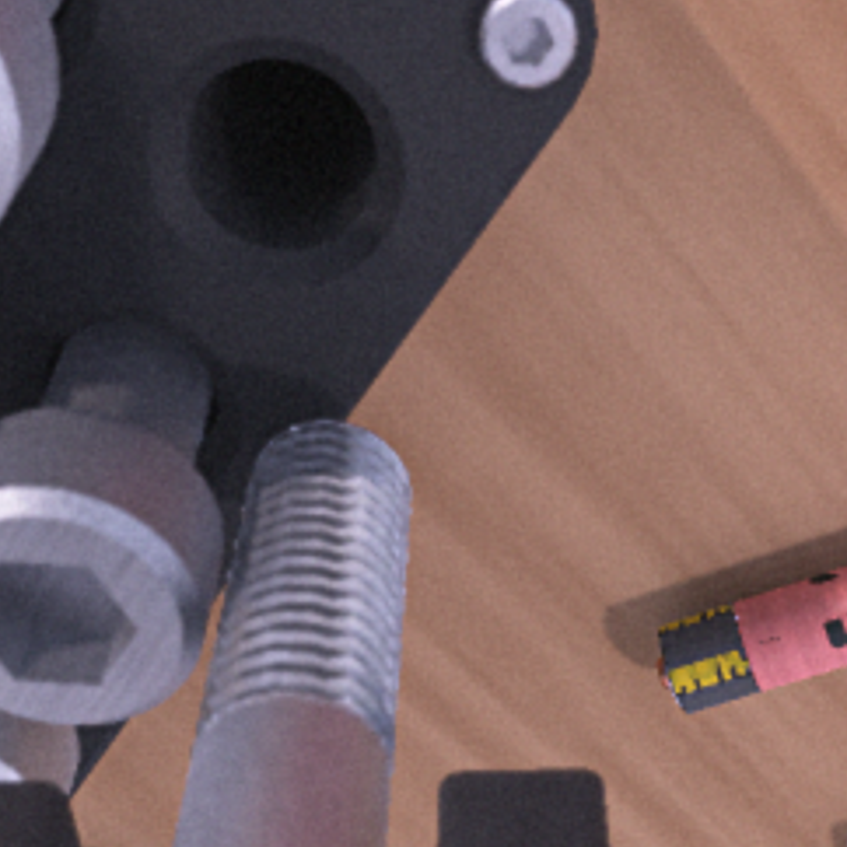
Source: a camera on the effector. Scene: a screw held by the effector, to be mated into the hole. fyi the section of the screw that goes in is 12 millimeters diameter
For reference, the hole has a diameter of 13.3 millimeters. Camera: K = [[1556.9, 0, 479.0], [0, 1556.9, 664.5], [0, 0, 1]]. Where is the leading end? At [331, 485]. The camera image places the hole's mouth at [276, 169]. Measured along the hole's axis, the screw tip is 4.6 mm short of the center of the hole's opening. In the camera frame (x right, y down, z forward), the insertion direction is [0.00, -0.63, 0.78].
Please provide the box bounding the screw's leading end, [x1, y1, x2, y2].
[253, 417, 408, 549]
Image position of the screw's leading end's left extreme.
[254, 470]
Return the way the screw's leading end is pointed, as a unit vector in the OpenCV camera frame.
[0.00, -0.63, 0.78]
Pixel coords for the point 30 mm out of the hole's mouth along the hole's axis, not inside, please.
[217, 389]
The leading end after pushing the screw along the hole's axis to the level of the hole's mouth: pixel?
[335, 453]
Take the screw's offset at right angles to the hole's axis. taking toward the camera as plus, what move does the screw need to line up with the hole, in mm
+21 mm
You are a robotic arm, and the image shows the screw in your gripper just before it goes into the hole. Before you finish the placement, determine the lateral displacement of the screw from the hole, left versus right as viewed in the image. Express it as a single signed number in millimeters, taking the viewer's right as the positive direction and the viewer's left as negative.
+8 mm
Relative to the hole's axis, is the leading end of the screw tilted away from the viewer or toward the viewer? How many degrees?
0°
